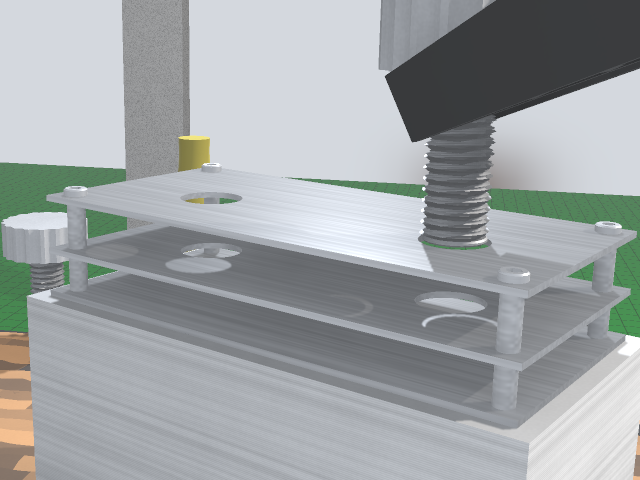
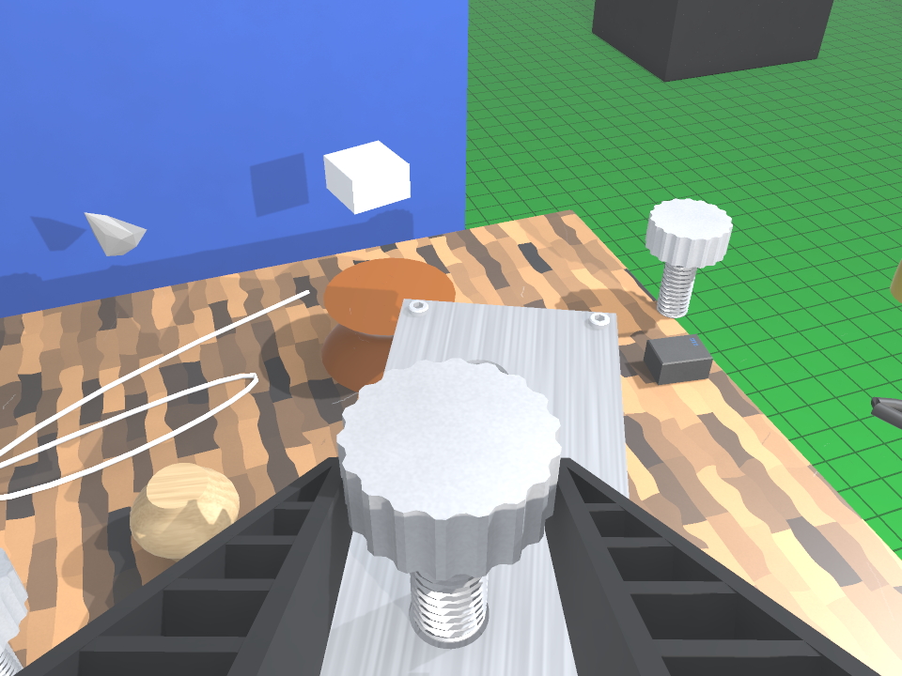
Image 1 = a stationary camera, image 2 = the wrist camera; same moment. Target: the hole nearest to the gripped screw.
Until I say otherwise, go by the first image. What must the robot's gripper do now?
It's lined up and straight, so slide it straight in.
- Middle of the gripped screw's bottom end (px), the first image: [453, 239]
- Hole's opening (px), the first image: [454, 240]
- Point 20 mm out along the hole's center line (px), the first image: [459, 154]
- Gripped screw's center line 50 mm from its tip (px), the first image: [467, 18]
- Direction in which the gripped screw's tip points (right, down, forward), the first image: [-0.03, 0.97, 0.24]
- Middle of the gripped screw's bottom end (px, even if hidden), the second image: [449, 610]
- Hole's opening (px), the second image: [449, 612]
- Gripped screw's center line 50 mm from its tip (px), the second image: [449, 447]
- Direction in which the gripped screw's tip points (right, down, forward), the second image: [0.01, 0.78, 0.63]
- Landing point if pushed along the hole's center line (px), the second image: [449, 611]
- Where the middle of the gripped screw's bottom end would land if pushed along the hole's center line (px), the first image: [453, 240]
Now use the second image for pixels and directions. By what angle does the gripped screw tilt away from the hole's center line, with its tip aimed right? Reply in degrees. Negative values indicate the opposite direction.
0
